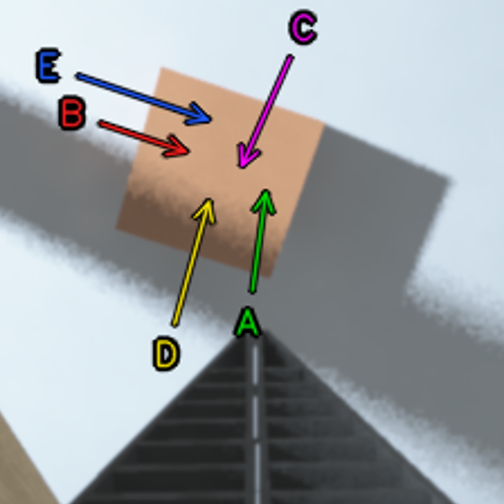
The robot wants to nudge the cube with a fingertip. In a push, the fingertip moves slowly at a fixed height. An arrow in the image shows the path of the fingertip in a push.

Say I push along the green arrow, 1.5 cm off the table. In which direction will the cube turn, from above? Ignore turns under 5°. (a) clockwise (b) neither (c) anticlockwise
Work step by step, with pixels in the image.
The push goes from (252, 291) to (265, 193).
In the image, it goes mostly up.
The center of mass is at (220, 168). Projected to the push's height, it's at (222, 164).
The push's line passes right of the center of mass.
Pushing up, right of the center of mass, turns it counterclockwise.
Answer: c
